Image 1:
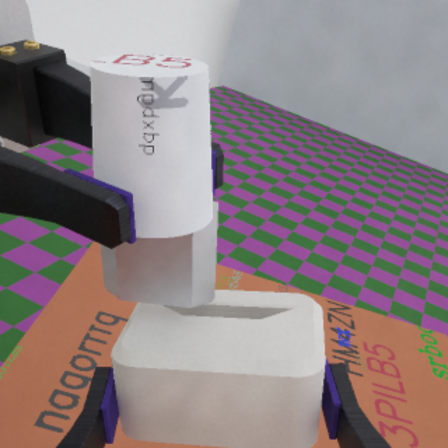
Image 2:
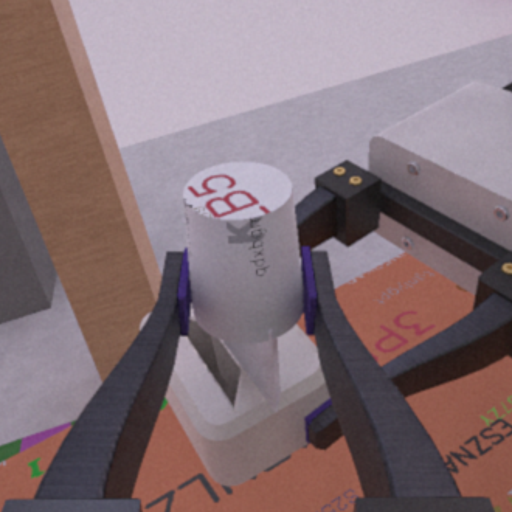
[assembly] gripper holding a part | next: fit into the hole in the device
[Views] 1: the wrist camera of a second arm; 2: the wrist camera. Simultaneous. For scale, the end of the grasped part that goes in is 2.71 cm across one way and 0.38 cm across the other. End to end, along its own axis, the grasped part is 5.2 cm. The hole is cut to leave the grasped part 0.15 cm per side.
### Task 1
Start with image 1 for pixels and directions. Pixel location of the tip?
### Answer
(157, 300)

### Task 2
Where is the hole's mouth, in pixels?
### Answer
(223, 309)

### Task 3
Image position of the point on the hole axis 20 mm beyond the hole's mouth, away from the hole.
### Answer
(222, 232)

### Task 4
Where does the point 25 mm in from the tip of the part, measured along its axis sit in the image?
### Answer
(154, 201)

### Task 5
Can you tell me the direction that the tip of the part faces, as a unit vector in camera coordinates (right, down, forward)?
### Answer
[-0.04, 0.81, 0.59]

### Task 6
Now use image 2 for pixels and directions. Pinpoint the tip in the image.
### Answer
(255, 372)

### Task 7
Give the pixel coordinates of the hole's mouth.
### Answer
(212, 350)

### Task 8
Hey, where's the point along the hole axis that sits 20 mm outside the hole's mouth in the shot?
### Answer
(199, 296)

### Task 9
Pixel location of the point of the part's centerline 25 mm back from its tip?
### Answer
(247, 293)

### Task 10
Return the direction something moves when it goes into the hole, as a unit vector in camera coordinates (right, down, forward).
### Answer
[0.11, 0.77, 0.63]

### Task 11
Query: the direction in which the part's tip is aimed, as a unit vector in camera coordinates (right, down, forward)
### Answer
[0.07, 0.83, 0.55]

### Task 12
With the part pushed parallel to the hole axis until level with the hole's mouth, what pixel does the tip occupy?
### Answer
(256, 382)

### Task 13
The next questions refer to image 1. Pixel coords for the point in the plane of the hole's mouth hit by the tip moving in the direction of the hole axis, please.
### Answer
(158, 314)

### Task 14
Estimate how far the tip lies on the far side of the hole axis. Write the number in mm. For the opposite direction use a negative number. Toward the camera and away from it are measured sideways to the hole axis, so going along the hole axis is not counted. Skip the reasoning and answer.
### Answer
-1.5

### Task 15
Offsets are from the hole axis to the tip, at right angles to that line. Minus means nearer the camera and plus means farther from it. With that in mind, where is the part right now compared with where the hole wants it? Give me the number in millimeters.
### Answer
-1.5 mm

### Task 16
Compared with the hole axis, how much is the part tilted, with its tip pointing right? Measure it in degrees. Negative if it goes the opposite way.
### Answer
-3

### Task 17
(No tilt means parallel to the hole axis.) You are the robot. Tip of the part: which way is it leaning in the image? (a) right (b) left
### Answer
b

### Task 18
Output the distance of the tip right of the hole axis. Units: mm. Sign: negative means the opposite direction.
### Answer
-15.9
